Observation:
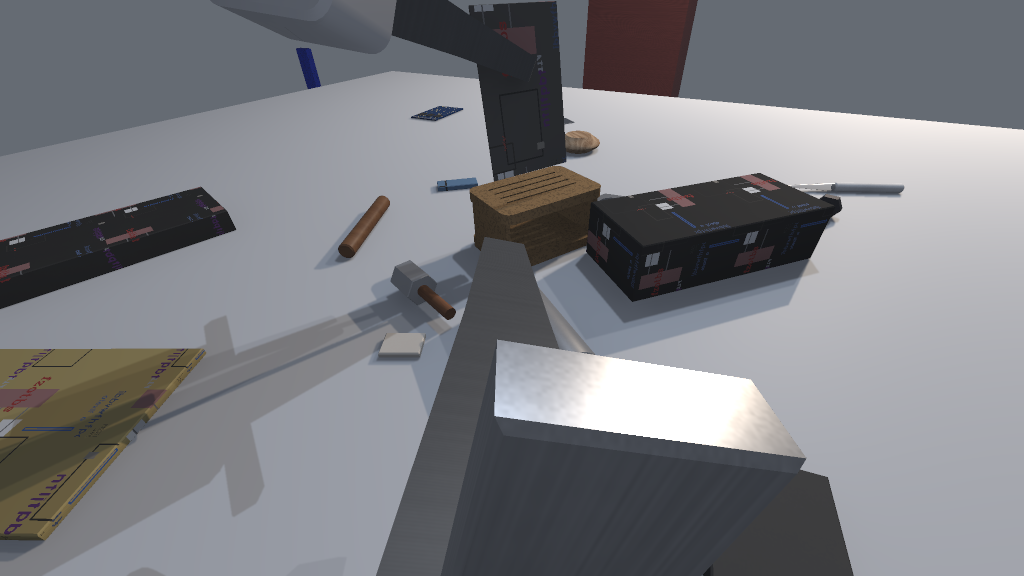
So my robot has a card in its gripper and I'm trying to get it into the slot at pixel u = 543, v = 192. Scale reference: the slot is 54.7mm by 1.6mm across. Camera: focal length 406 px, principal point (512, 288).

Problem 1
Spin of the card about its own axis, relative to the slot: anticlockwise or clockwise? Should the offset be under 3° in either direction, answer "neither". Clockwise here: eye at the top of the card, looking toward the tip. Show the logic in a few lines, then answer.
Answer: Across its tip, its midline runs from (496, 180) to (564, 162)
Matched to the slot, that would run from (495, 180) to (564, 162)
So it's rolled about 1° anticlockwise
Answer: neither
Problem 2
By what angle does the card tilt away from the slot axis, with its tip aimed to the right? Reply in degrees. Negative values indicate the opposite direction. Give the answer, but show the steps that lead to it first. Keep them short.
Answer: Tip at (531, 171)
50 mm back along its center line: (522, 80)
If it were straight, that would be at (532, 81)
The difference has a component of 10.0 px to the left
At about 1.82 px/mm, that's 10.0 / 1.82 = 5.5 mm
Its top leans asin(5.5 / 50) = 6° that way, so its tip points to the right
Answer: 6
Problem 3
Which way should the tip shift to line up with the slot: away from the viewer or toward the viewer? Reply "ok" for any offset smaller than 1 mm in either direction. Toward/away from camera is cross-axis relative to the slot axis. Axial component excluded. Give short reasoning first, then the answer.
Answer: Tip at (531, 171), slot at (543, 192)
Gap along the axis ≈ 15.8 mm
Pushed straight in, it lands at (531, 195)
Its miss has a component of 3.1 px toward the viewer
Scale that way ≈ 0.64 px/mm
Offset = 3.1 / 0.64 = 4.8 mm
Answer: away
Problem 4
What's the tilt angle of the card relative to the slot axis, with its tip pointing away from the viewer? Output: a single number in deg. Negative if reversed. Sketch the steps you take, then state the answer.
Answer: If it were straight, the card would be seen about 69° from end-on
It's seen about 78° from end-on
Its top leans 78 - 69 = 9° away from the viewer, so its tip points toward the viewer
Answer: -9
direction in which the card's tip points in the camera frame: [0.13, 0.88, 0.46]
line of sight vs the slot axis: 66°
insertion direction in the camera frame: [0.03, 0.80, 0.60]
